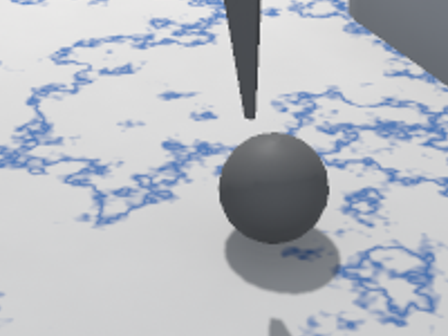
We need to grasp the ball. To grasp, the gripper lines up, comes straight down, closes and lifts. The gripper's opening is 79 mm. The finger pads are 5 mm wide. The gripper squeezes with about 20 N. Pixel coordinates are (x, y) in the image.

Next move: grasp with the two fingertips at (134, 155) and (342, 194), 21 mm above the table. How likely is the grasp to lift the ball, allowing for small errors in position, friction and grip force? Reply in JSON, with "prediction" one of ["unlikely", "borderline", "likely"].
{"prediction": "likely"}
